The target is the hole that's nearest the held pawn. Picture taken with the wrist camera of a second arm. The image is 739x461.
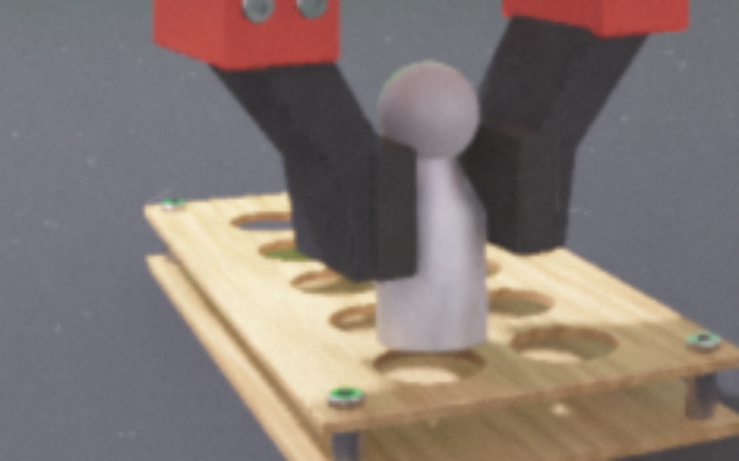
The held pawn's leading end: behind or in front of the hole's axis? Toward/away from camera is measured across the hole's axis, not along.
behind
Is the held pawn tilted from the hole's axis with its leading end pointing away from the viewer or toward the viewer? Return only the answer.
toward
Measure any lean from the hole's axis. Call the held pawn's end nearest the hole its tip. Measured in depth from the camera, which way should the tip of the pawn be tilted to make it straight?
Away from the camera
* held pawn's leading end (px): (432, 341)
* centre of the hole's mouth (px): (429, 362)
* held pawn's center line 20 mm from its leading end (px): (429, 217)
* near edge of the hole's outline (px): (429, 382)
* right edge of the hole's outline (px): (486, 362)
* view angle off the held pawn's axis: 78 deg
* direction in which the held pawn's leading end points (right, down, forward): [0.01, 1.00, 0.03]
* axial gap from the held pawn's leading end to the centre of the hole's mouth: 2.6 mm
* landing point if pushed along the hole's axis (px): (432, 357)
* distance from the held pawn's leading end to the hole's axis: 2.7 mm
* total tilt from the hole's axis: 7 deg
